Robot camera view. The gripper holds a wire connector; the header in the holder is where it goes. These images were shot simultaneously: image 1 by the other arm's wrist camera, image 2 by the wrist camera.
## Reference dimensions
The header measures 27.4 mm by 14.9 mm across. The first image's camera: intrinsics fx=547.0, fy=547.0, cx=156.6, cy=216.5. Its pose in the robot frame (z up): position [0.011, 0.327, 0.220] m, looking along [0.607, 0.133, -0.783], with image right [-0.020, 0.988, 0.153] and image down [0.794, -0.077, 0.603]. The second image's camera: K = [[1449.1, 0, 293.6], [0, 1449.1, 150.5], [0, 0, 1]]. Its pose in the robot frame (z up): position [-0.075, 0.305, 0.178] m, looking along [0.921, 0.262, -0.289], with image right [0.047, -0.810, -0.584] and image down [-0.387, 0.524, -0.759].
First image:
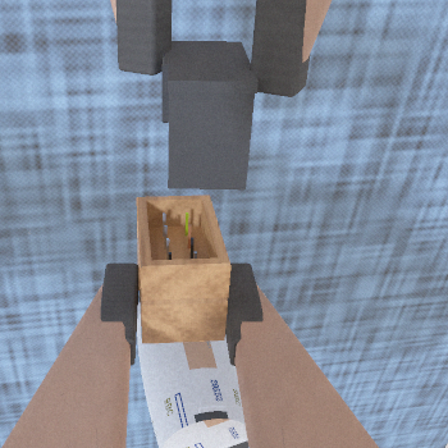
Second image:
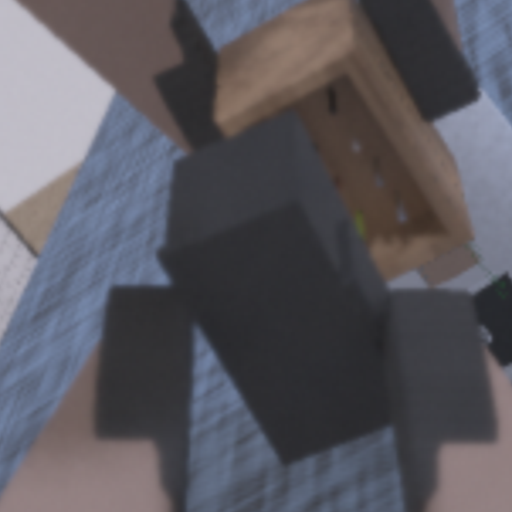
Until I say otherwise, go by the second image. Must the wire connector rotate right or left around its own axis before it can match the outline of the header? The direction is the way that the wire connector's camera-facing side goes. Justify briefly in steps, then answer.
Across its leading end, its midline runs from (228, 254) to (346, 205)
Matched to the header, that would run from (231, 258) to (343, 201)
So it's rolled about 5° right
So: left
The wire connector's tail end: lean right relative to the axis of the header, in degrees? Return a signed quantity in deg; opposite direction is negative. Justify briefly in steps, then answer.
Leading end at (286, 230)
20 mm back along its center line: (290, 335)
If it were straight, that would be at (290, 335)
The difference has a component of 0.0 px right
At about 10.07 px/mm, that's 0.0 / 10.07 = 0.0 mm
Its tail end leans asin(0.0 / 20) = 0° that way
So: 0
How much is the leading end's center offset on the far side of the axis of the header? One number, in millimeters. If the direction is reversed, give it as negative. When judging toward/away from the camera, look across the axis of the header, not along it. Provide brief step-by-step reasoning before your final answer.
The second image: leading end at (286, 230), header at (348, 182)
The first image: leading end at (203, 159), header at (179, 226)
Let g be the gap along the axis, d the offset away from the second image's camera, and s the offset to the right in the second image
s ≈ -7.8 mm
In the second image it looks 4.5 mm out along the axis: 0.5 g + 0.87 d + 0.04 s = 4.5
In the first image it looks 14.1 mm out along the axis: 0.85 g + 0.49 d + 0.18 s = 14.1
Solving: g = 22.5 mm, d = -7.4 mm
So: -7.4
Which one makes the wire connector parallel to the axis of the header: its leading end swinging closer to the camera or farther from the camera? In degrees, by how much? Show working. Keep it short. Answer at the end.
Leading end at (286, 230)
20 mm back along its center line: (290, 335)
If it were straight, that would be at (290, 335)
The difference has a component of 0.0 px closer to the camera
At about 8.26 px/mm, that's 0.0 / 8.26 = 0.0 mm
Its tail end leans asin(0.0 / 20) = 0° that way
So: 0°
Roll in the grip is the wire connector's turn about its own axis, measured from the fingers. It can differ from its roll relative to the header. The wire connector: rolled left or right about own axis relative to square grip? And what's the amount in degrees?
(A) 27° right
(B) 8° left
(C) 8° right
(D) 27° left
D
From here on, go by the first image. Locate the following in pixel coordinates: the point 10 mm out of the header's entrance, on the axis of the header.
(180, 190)
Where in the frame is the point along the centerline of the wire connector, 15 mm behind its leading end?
(207, 88)
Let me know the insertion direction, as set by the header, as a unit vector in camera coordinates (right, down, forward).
[0.00, 0.86, 0.51]
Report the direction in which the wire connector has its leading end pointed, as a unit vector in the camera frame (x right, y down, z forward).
[0.00, 0.86, 0.51]
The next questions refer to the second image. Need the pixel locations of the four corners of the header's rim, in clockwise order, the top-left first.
(242, 128), (346, 72), (450, 235), (350, 285)
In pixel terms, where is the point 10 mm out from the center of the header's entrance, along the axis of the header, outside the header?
(353, 223)
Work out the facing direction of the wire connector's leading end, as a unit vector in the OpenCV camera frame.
[-0.02, -0.47, 0.88]
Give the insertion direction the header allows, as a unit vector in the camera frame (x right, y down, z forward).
[-0.02, -0.47, 0.88]
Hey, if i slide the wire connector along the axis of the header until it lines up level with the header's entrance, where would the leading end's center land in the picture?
(283, 136)
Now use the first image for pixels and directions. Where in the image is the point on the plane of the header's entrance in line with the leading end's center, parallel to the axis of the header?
(199, 249)
